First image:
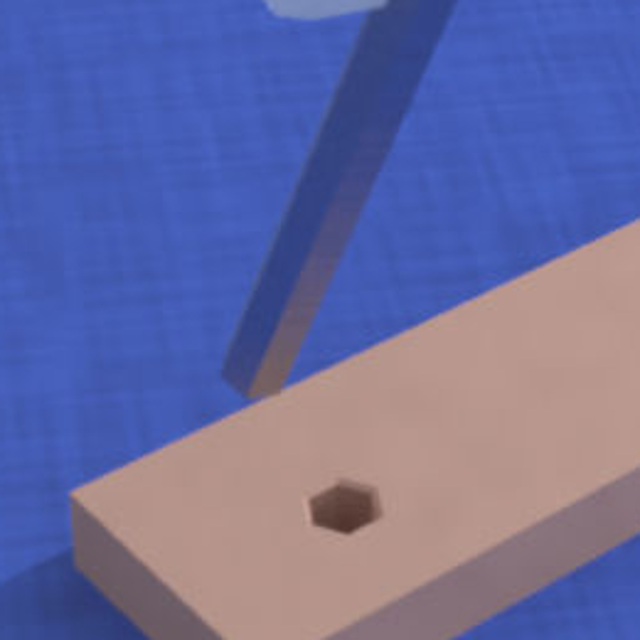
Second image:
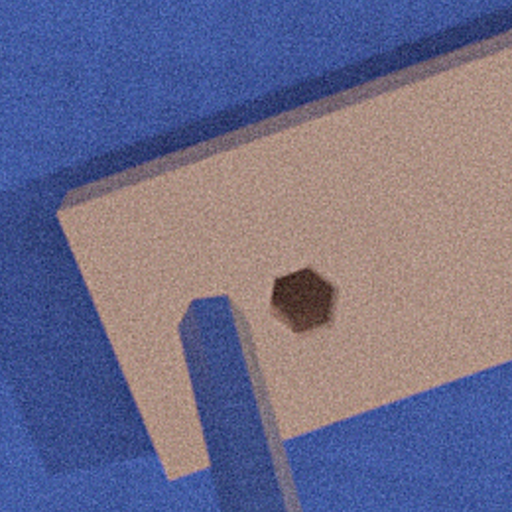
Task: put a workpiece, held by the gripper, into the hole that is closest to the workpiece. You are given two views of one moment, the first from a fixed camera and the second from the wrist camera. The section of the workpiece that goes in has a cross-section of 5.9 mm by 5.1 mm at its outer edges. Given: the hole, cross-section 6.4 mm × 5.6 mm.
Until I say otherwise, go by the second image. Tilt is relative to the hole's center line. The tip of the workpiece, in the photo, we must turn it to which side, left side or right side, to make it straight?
right
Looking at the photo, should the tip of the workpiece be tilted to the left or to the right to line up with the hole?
To the right.
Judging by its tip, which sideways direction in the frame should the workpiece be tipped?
Right
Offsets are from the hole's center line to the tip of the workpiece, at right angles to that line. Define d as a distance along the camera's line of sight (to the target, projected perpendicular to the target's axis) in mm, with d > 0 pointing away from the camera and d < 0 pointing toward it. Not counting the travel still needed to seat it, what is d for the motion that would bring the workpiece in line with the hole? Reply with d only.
1.3
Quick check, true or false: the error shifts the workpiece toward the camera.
True
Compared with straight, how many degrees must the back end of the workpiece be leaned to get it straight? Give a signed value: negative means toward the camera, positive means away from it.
-14.9°
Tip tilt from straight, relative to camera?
14.9° toward the camera.
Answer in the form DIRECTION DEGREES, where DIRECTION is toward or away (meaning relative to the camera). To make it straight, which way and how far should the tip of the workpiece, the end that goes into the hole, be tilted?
away 14.9
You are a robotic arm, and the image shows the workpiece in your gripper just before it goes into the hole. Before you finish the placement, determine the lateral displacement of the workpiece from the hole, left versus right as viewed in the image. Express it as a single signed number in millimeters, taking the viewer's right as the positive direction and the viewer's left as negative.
-7.5 mm
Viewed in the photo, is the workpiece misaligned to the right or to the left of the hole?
Left
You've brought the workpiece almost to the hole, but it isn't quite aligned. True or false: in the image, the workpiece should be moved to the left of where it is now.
False
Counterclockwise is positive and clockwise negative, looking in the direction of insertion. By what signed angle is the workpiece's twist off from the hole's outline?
-15.7°
